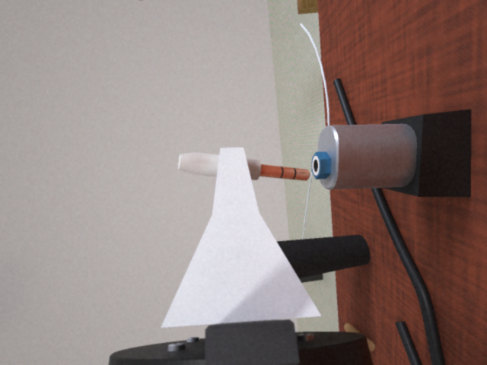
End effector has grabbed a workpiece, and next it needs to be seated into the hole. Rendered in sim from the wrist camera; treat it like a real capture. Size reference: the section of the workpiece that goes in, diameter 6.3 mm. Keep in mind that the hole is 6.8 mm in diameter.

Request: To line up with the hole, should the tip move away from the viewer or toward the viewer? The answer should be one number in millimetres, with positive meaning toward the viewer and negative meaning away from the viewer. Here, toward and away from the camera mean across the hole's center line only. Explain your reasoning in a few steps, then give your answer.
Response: Tip at [307, 175], hole at [315, 165]
Gap along the axis ≈ 1.8 mm
Pushed straight in, it lands at [310, 175]
Its miss has a component of 5.3 px away from the viewer
Scale that way ≈ 0.64 px/mm
Offset = 5.3 / 0.64 = 8.3 mm
=> 8.3
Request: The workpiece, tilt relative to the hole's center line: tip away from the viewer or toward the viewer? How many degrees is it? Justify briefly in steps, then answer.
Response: If it were straight, the workpiece would be seen about 72° from end-on
It's seen about 57° from end-on
Its tail end leans 72 - 57 = 15° toward the viewer, so its tip points away from the viewer
=> Away, 15°
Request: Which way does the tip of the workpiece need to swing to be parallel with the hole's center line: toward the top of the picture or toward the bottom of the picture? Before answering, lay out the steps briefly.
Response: Tip at [307, 175]
50 mm back along its center line: [218, 165]
If it were straight, that would be at [215, 178]
The difference has a component of 12.2 px toward the top of the picture
At about 1.97 px/mm, that's 12.2 / 1.97 = 6.2 mm
Its tail end leans asin(6.2 / 50) = 7° that way, so its tip points toward the bottom of the picture
=> Up
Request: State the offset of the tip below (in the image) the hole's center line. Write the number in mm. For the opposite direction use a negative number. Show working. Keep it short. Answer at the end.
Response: Tip at [307, 175], hole at [315, 165]
Gap along the axis ≈ 1.8 mm
Pushed straight in, it lands at [310, 175]
Its miss has a component of 9.2 px toward the bottom of the picture
Scale that way ≈ 1.88 px/mm
Offset = 9.2 / 1.88 = 4.9 mm
=> 4.9
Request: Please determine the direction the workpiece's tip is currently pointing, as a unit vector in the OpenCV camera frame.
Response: [0.94, 0.08, 0.33]
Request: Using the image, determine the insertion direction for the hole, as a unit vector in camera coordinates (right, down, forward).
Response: [1.00, -0.04, 0.06]
